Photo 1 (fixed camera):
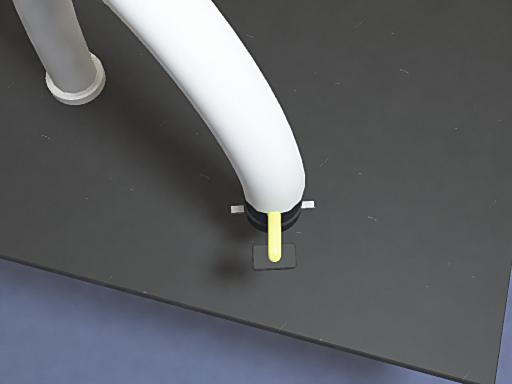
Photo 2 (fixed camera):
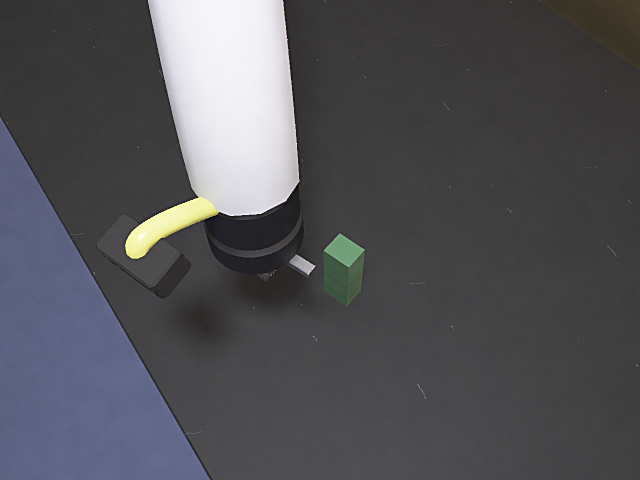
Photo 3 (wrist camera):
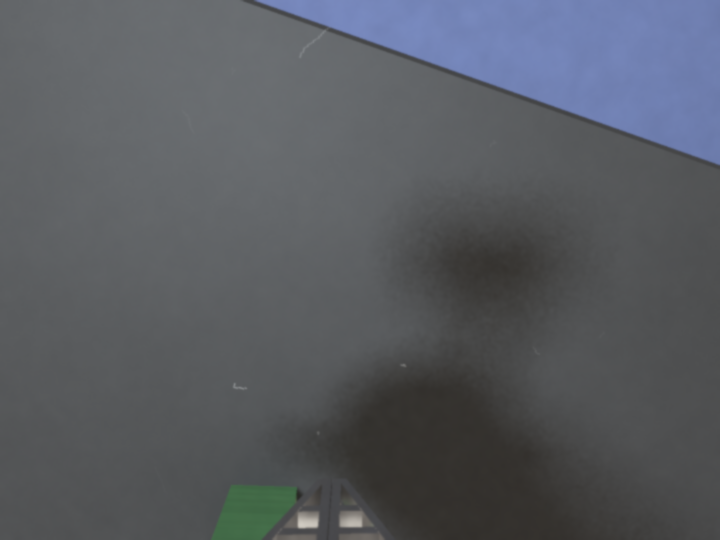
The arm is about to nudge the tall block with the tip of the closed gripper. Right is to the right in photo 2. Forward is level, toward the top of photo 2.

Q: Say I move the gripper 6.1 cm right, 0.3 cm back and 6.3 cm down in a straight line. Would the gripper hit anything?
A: No.
